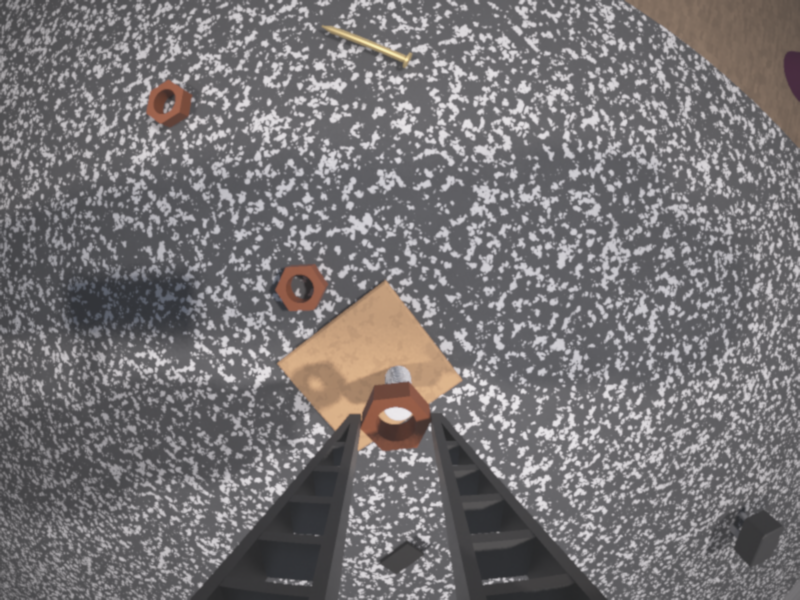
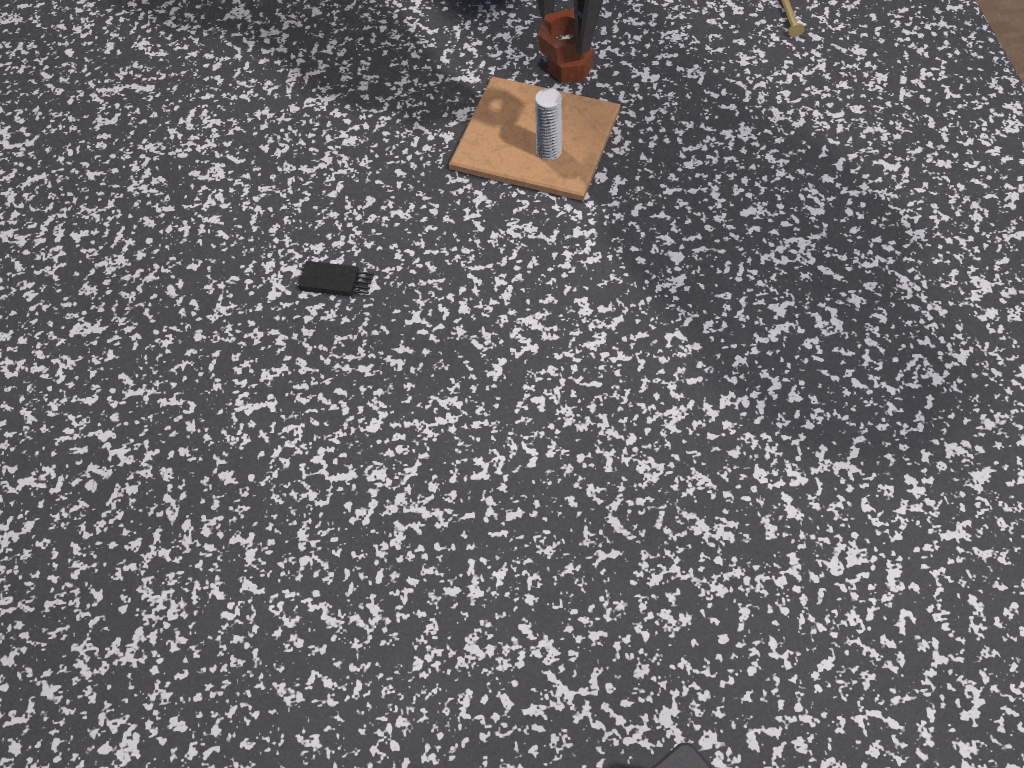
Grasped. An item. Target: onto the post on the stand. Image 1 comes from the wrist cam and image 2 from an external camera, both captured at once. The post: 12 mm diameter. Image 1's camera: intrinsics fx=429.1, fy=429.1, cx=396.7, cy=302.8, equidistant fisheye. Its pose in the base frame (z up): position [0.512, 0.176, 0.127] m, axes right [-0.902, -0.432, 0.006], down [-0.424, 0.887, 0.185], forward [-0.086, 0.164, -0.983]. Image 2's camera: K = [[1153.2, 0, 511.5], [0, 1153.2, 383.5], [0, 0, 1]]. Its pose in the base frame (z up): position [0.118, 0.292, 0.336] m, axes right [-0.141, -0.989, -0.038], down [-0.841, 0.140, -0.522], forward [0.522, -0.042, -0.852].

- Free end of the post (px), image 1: (398, 407)
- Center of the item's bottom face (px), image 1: (395, 408)
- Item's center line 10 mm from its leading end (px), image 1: (395, 424)
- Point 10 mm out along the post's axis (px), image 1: (398, 418)
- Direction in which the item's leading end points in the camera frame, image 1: [-0.02, -0.29, 0.96]
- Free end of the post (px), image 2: (548, 97)
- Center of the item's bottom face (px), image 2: (565, 45)
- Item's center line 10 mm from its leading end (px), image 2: (563, 28)
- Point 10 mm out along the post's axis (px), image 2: (548, 80)
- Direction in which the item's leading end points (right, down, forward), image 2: [0.12, 0.46, 0.88]
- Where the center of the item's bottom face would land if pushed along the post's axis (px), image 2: (565, 85)
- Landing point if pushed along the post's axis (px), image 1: (395, 383)
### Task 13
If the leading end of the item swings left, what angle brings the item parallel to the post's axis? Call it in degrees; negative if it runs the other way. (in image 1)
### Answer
-1
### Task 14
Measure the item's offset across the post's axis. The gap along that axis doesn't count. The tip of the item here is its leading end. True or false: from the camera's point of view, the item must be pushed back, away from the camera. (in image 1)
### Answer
True
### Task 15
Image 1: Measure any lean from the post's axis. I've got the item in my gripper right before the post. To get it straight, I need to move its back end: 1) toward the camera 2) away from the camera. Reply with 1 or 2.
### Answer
1
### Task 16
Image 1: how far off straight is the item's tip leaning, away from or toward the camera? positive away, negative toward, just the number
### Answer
-6°
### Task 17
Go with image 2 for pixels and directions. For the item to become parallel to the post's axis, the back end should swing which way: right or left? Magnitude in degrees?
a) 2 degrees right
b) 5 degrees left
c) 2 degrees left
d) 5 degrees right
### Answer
d
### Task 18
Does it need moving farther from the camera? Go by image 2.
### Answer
No.
